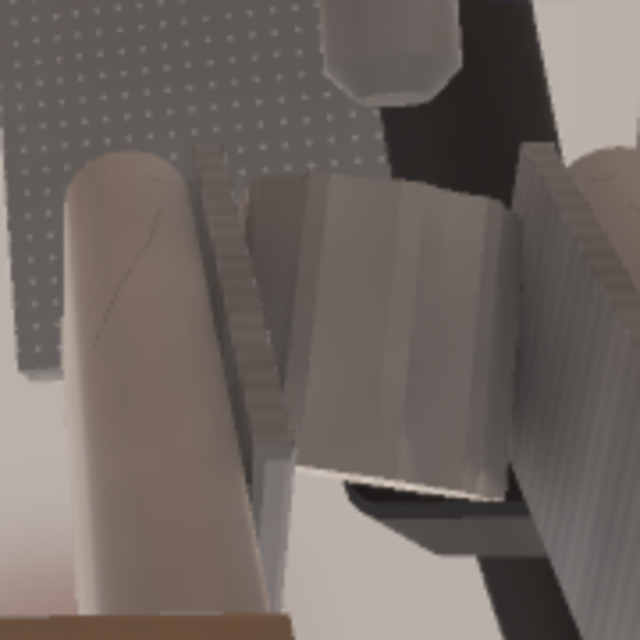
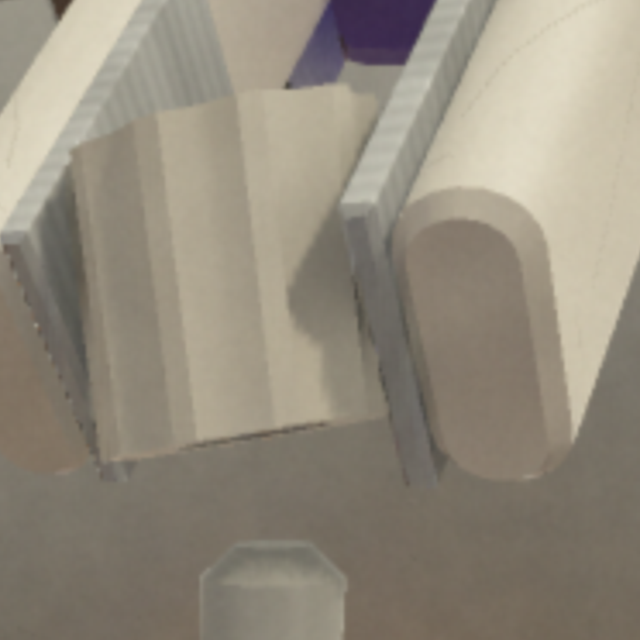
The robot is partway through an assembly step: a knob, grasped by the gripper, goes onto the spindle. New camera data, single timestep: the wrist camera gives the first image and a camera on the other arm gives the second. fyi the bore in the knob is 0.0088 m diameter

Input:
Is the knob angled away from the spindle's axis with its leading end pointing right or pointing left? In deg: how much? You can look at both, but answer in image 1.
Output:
right, 9.1 deg

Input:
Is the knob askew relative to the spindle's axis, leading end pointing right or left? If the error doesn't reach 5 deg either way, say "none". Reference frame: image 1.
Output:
right

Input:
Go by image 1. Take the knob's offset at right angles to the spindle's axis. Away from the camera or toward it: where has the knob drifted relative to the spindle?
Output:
Away from it

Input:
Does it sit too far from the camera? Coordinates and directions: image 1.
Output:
Yes.

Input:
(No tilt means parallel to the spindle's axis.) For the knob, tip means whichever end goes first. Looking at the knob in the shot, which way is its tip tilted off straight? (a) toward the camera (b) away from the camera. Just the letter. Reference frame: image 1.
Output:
b
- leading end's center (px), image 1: (381, 204)
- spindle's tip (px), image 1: (394, 99)
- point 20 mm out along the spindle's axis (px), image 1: (416, 429)
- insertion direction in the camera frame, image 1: [-0.01, -0.97, 0.23]
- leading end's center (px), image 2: (251, 436)
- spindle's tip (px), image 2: (273, 544)
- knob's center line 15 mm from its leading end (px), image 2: (218, 166)
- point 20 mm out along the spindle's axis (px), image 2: (284, 184)
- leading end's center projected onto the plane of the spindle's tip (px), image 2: (248, 546)
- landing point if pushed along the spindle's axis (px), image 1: (375, 105)

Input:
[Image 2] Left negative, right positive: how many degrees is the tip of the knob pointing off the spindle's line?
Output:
8.5°

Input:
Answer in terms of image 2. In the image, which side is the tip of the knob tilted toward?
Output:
Right

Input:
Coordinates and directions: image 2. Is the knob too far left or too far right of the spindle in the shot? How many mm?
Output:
Left, 1.4 mm

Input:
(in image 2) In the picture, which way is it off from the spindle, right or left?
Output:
left
